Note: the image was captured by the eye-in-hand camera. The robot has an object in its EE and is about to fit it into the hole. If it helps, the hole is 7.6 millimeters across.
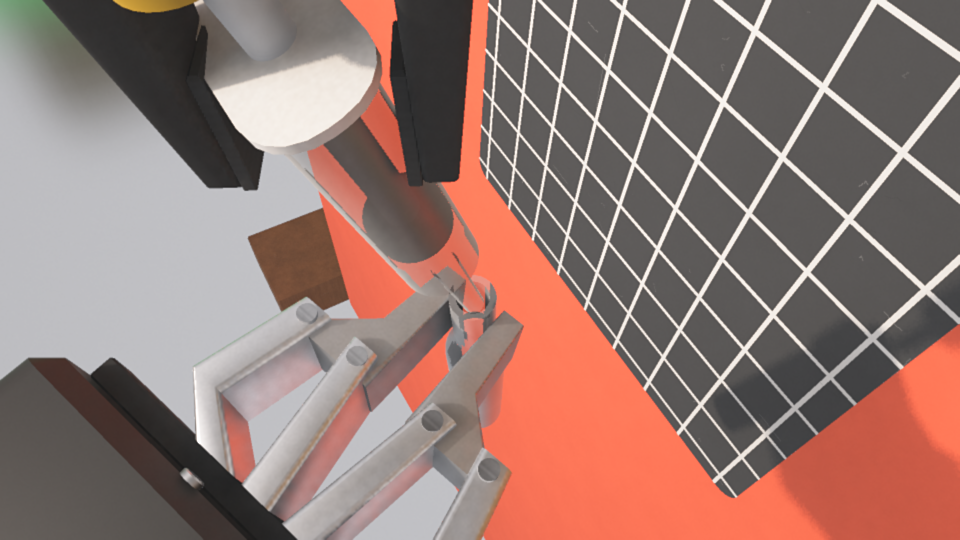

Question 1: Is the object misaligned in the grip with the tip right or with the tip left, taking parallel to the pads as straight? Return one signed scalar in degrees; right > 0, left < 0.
14
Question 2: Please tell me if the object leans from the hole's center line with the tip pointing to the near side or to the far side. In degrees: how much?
1° to the near side
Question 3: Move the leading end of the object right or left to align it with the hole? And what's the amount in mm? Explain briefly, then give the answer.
Tip at (473, 303), hole at (472, 297)
Gap along the axis ≈ 4.4 mm
Pushed straight in, it lands at (474, 310)
Its miss has a component of 0.9 px right
Scale that way ≈ 4.54 px/mm
Offset = 0.9 / 4.54 = 0.2 mm
Answer: 0.2 mm left
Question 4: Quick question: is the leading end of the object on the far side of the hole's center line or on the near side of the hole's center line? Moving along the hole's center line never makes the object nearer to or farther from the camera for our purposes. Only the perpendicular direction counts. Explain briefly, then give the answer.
Tip at (473, 303), hole at (472, 297)
Gap along the axis ≈ 4.4 mm
Pushed straight in, it lands at (474, 310)
Its miss has a component of 12.9 px to the near side
Scale that way ≈ 4.26 px/mm
Offset = 12.9 / 4.26 = 3.0 mm
Answer: Near side
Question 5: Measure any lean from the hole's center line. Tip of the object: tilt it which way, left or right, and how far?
14° to the left
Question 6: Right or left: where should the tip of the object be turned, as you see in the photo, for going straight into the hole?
left
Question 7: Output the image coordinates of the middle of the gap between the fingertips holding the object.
(336, 164)
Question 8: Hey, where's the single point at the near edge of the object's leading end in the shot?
(474, 313)
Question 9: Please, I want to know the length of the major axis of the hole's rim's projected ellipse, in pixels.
34
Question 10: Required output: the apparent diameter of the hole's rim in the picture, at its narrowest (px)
32
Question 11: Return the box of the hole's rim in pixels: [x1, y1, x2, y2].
[455, 281, 489, 313]
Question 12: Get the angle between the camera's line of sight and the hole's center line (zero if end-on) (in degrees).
21
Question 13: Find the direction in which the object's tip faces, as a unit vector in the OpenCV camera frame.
[0.25, 0.38, 0.89]
